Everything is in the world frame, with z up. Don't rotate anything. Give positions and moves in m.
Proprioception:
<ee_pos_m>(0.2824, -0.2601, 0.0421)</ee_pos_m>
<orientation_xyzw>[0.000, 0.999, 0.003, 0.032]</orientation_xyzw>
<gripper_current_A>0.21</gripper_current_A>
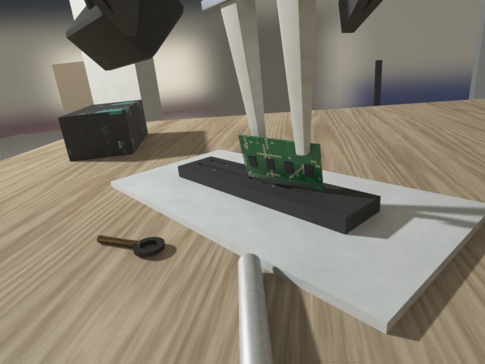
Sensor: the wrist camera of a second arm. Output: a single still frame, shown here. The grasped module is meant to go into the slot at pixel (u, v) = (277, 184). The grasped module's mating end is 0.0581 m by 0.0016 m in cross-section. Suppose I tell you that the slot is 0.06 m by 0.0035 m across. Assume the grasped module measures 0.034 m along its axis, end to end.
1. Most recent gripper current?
0.21 A
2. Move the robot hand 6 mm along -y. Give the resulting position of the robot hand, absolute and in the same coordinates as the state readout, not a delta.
(0.2824, -0.2661, 0.0421)
